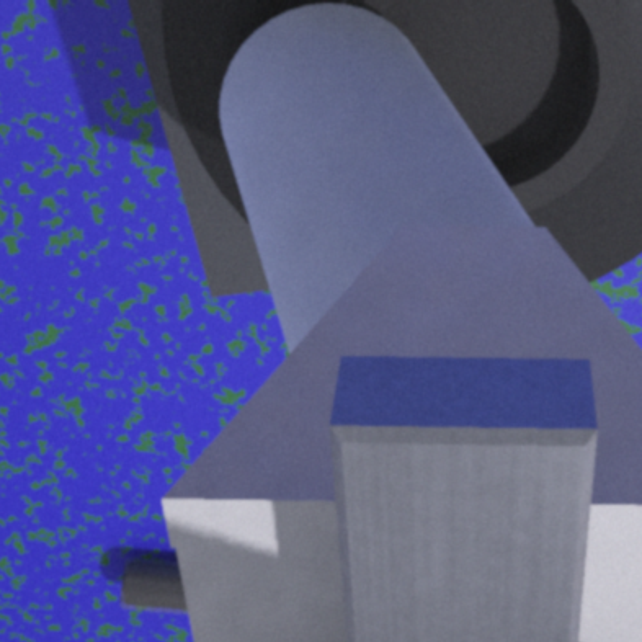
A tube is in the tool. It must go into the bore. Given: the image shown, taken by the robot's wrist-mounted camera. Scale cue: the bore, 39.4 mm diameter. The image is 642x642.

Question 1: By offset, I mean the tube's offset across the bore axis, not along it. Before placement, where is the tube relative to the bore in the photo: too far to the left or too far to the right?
It's too far to the left.
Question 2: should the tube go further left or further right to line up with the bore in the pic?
further right
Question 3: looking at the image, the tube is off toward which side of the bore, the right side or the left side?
the left side
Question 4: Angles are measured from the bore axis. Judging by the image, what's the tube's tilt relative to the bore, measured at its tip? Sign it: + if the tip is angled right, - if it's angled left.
-11°
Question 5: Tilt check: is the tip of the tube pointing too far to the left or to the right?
left
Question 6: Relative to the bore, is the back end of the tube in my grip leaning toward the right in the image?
Yes
